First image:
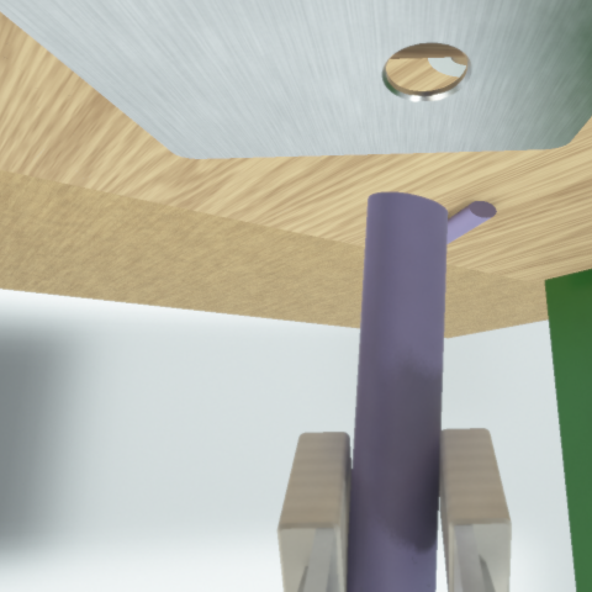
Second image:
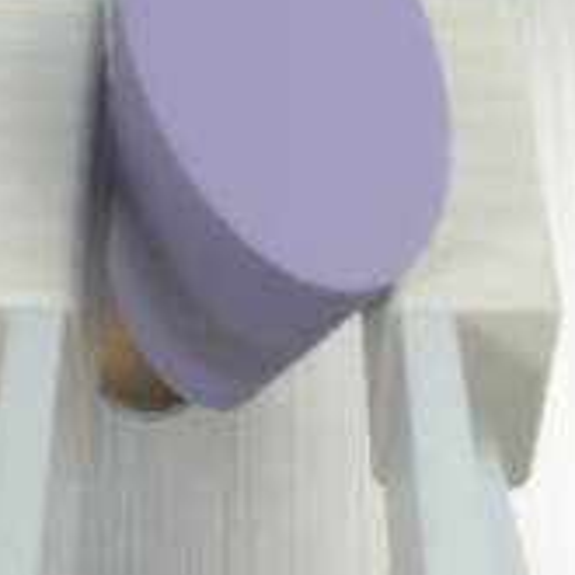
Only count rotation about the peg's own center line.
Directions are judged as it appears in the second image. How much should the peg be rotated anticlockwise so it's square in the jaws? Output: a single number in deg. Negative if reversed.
-22

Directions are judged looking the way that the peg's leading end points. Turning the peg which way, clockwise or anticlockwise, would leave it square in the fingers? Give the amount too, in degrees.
clockwise, 22°
